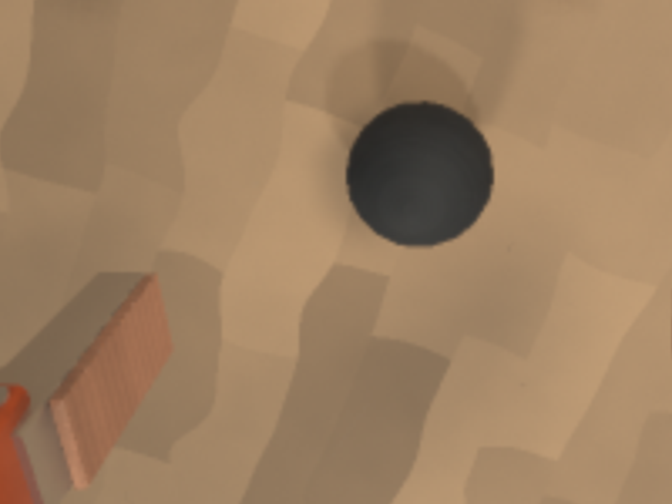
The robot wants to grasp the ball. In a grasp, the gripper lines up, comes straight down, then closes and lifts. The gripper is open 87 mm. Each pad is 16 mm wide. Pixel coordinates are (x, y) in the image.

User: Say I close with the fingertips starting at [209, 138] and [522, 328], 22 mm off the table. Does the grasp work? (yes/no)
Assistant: no
